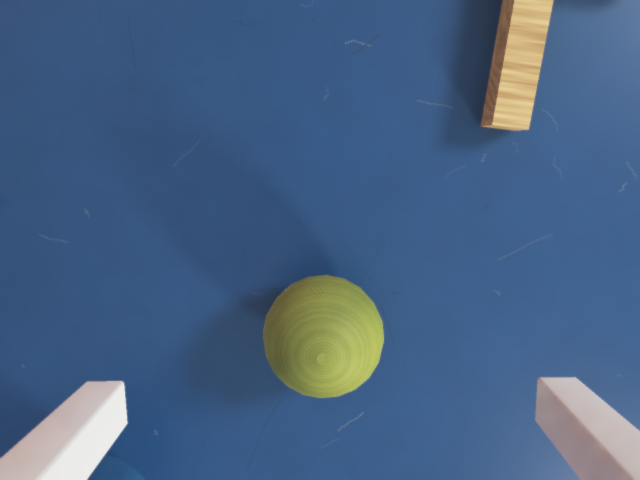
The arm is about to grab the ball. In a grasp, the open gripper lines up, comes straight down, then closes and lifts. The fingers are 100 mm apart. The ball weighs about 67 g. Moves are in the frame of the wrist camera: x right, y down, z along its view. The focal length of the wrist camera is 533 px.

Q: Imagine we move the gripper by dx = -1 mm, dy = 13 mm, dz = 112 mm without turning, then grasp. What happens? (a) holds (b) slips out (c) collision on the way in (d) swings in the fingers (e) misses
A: b
